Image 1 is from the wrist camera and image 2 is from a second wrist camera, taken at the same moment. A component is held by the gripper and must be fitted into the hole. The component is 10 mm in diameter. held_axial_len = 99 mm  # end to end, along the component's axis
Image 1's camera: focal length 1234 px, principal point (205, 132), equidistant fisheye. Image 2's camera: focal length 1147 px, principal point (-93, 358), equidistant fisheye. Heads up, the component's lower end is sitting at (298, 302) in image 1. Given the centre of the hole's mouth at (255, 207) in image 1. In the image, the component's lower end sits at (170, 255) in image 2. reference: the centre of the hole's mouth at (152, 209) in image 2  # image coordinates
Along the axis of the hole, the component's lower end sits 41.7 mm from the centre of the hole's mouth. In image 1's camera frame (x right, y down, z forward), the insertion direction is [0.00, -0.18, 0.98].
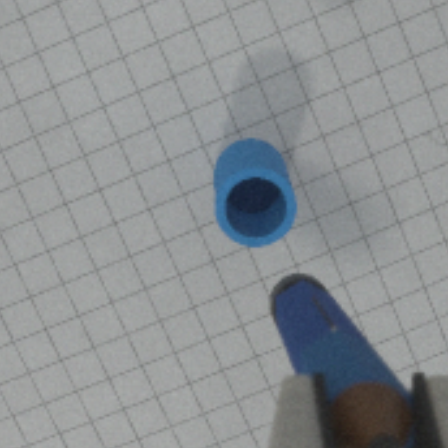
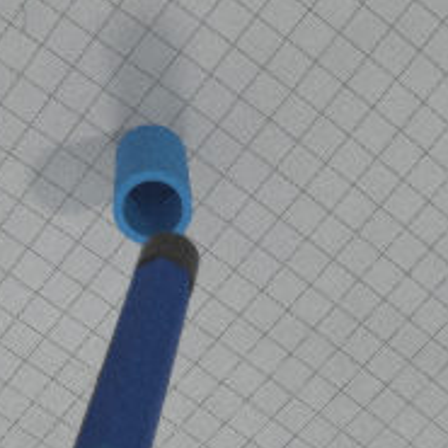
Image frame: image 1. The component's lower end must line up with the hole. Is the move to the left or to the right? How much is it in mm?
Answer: 5.6 mm left
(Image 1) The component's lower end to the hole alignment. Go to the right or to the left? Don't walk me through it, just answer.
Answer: Left
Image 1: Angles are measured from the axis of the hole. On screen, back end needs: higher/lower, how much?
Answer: Lower, 10°
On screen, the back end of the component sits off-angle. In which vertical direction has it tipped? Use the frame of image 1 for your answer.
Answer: Up
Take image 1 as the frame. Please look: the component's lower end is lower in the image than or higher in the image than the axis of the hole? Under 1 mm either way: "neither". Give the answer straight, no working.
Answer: Lower
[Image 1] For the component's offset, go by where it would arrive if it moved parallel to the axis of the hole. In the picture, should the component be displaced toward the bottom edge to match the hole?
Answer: No
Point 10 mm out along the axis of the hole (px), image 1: (257, 220)
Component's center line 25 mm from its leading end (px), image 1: (312, 325)
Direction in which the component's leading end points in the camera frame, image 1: [-0.01, 0.00, 1.00]
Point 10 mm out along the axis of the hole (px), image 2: (153, 227)
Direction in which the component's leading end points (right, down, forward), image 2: [0.33, -0.54, 0.78]
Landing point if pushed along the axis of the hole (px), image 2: (165, 171)
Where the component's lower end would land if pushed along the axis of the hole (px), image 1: (283, 237)
